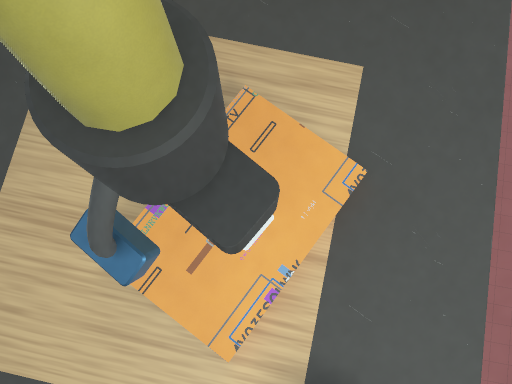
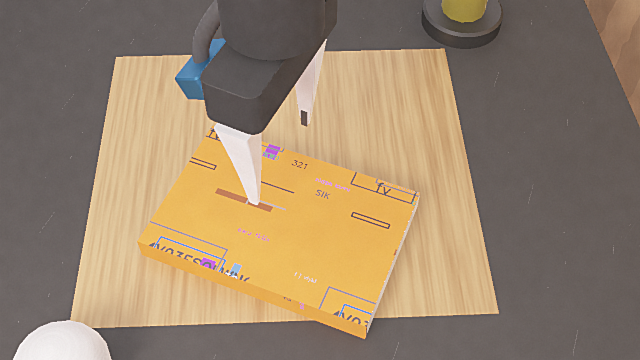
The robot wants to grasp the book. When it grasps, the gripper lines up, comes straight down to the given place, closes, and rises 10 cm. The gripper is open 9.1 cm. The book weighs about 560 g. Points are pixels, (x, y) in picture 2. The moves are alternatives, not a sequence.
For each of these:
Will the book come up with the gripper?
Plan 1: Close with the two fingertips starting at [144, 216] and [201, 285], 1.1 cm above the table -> No.
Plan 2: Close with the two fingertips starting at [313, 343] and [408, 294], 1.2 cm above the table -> No.
